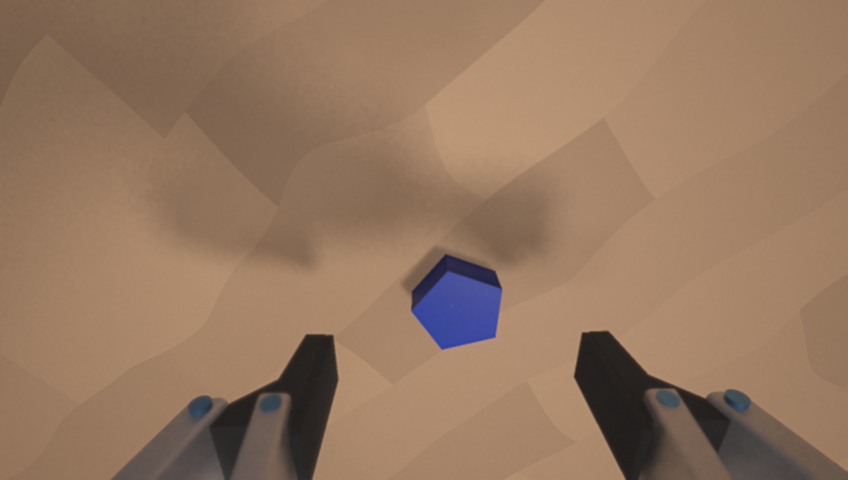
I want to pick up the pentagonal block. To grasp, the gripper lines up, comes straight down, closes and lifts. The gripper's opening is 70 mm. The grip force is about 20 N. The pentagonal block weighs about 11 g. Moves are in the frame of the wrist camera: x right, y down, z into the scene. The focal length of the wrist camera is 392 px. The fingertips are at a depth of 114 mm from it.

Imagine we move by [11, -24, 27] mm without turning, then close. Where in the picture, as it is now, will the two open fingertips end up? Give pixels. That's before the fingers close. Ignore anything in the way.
[385, 268] and [578, 266]

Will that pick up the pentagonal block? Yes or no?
No
